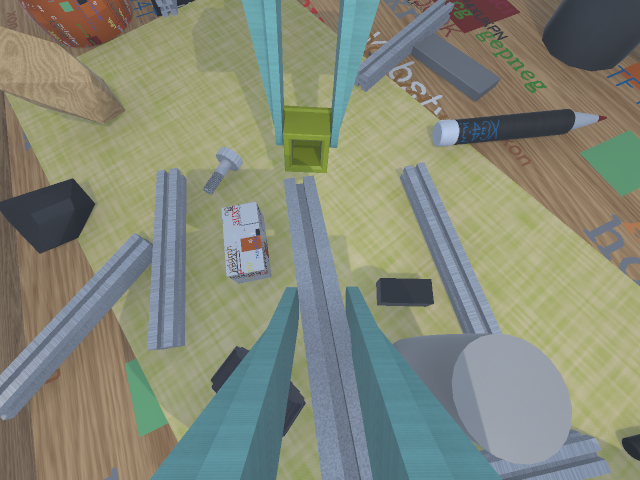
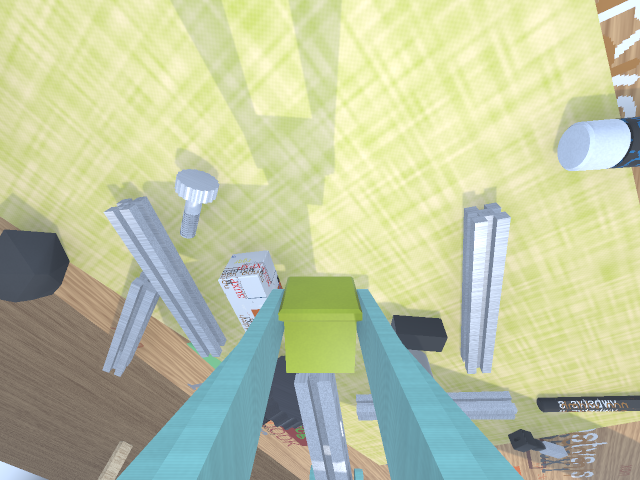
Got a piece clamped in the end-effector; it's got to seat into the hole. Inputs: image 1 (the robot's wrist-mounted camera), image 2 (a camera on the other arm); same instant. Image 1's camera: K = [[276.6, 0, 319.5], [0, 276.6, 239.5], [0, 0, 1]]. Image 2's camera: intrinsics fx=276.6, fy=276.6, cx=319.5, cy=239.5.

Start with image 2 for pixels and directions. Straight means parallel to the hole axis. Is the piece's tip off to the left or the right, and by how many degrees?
The left, 9°
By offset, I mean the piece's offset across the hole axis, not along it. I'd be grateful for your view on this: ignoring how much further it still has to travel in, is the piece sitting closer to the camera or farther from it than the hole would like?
farther
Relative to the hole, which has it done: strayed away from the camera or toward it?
away
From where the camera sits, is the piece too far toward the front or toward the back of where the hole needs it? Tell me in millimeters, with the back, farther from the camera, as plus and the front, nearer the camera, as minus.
+9 mm
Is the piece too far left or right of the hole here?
left
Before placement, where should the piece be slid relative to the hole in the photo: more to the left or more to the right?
It should be slid more to the right.
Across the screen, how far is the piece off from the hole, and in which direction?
3 mm to the left
